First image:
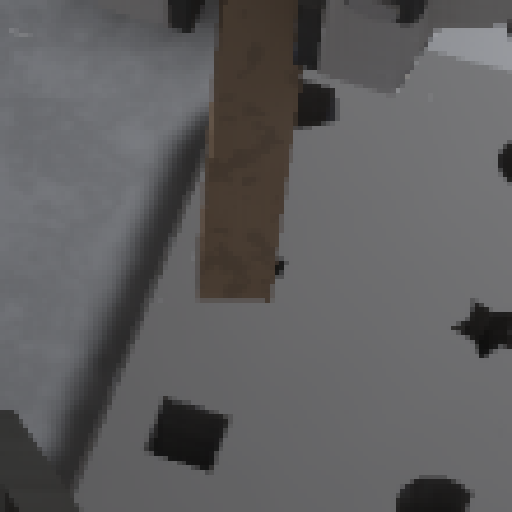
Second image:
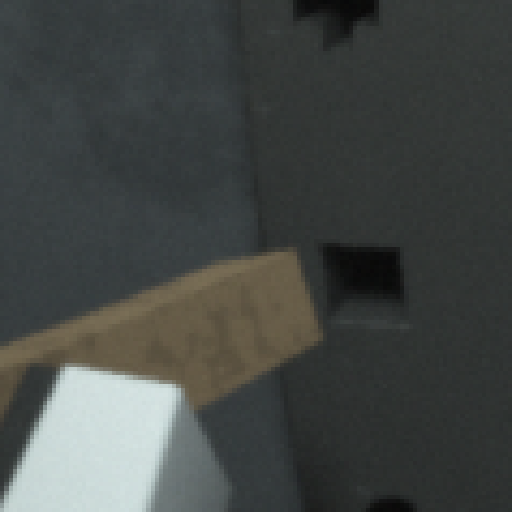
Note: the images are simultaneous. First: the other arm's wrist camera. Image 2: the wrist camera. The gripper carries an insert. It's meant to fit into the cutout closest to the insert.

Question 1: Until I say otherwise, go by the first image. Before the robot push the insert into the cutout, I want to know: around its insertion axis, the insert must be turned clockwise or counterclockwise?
Clockwise

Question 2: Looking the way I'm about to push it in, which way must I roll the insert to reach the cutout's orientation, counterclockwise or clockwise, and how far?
Clockwise, 16°.

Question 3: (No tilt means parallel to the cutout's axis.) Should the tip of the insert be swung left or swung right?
It should be swung left.

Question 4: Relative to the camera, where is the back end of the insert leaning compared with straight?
Away from the camera

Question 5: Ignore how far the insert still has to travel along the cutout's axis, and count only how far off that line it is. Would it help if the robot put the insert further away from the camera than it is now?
No

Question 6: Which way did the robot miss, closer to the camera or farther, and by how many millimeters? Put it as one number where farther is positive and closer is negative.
+7.8 mm
